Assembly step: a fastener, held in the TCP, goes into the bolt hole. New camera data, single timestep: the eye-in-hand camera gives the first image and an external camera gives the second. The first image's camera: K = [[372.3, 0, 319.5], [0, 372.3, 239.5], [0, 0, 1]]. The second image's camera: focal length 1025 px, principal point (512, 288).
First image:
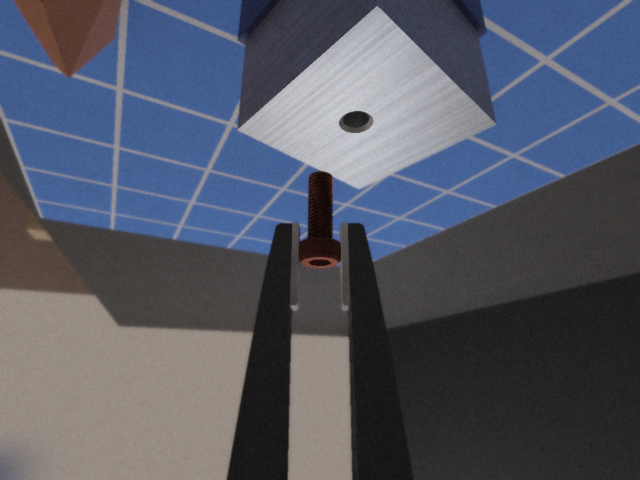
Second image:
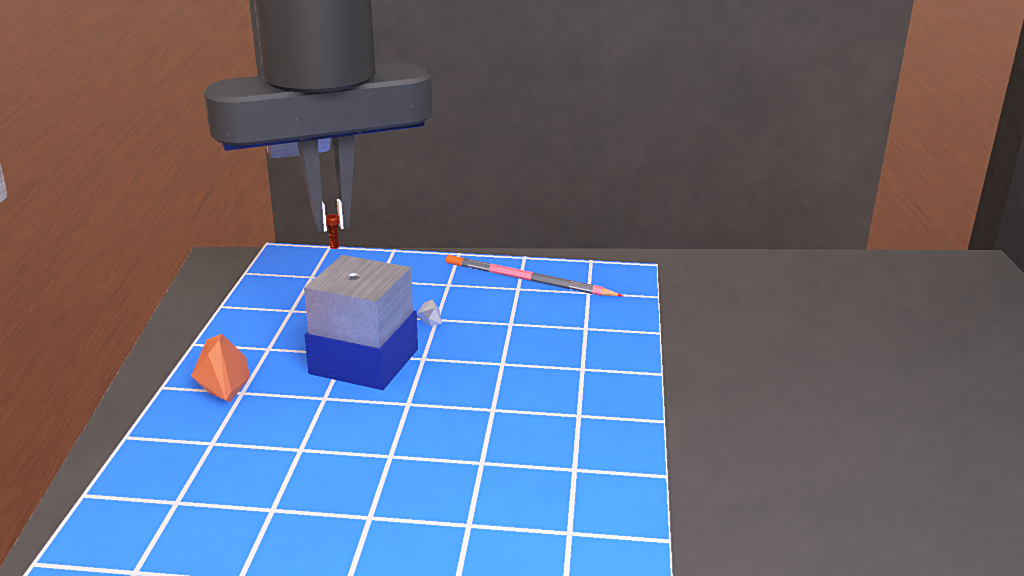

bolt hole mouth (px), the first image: (356, 122)
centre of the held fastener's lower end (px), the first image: (320, 177)
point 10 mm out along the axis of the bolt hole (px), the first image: (357, 153)
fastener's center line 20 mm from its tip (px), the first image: (319, 256)
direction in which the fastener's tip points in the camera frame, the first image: [0.01, -0.93, 0.36]
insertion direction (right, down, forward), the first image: [0.00, -0.94, 0.35]
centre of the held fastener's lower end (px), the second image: (334, 247)
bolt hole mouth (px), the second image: (353, 276)
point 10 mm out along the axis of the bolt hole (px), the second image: (352, 262)
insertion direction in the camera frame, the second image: [-0.01, 0.88, 0.47]
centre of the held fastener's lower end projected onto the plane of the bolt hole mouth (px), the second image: (336, 275)
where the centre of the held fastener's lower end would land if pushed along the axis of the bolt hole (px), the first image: (320, 108)

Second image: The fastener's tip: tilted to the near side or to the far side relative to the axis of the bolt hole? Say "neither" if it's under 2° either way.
neither

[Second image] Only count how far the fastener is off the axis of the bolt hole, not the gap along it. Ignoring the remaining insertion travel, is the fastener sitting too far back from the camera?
Yes.

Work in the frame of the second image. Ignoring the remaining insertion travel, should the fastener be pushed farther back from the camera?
No.

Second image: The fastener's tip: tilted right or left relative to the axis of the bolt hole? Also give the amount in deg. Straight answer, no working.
right, 1°

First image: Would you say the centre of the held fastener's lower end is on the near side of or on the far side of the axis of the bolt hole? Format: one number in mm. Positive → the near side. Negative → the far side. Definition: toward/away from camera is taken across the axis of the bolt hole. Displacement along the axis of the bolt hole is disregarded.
6.2

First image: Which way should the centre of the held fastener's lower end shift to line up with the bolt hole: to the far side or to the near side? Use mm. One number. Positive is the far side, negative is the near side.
6.2
